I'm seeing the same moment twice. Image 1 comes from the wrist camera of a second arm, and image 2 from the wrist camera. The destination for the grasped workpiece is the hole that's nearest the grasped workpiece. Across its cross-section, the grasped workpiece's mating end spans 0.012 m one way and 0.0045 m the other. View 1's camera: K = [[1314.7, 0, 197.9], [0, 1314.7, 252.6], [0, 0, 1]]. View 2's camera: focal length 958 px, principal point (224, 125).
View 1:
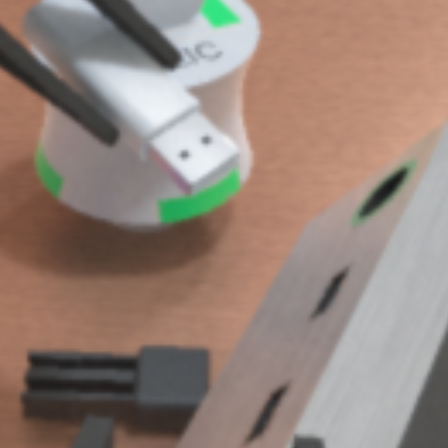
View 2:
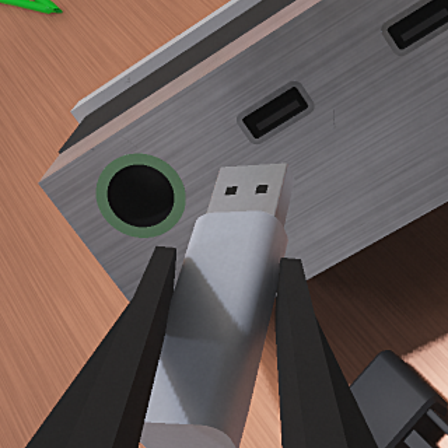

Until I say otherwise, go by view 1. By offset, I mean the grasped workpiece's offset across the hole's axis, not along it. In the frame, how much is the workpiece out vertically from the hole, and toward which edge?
1.1 mm, toward the top edge
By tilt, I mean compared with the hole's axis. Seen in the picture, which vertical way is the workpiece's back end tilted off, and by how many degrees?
Up, 1.5°
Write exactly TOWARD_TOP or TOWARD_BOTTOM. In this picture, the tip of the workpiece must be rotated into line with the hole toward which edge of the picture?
TOWARD_TOP
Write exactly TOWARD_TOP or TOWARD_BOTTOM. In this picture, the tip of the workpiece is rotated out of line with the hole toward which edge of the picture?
TOWARD_BOTTOM
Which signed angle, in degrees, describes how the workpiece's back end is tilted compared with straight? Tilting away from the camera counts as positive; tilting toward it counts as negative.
+28.1°
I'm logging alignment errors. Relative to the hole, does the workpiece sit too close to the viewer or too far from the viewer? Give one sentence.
It sits too far from the viewer.
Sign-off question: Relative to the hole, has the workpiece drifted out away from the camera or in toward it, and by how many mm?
Out away from the camera, 1.1 mm
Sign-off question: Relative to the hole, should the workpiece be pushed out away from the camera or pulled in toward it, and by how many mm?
In toward the camera, 1.1 mm
